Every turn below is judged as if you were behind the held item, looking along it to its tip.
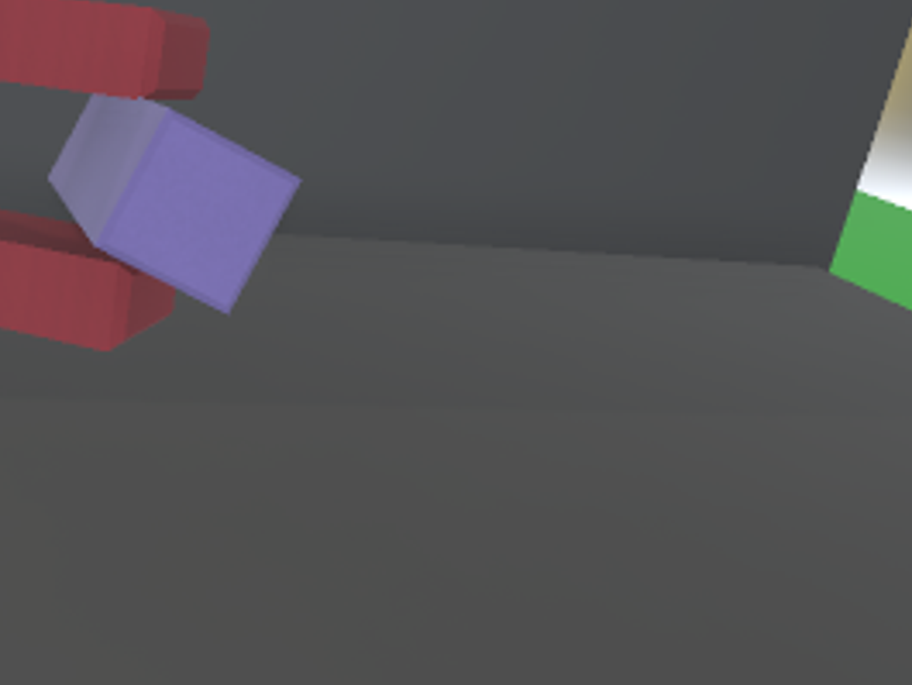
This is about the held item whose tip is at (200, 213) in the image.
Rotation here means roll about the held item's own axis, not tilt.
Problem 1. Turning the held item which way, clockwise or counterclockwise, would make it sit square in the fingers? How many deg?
clockwise, 21.2°
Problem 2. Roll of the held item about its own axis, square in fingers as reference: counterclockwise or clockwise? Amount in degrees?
counterclockwise, 21.2°
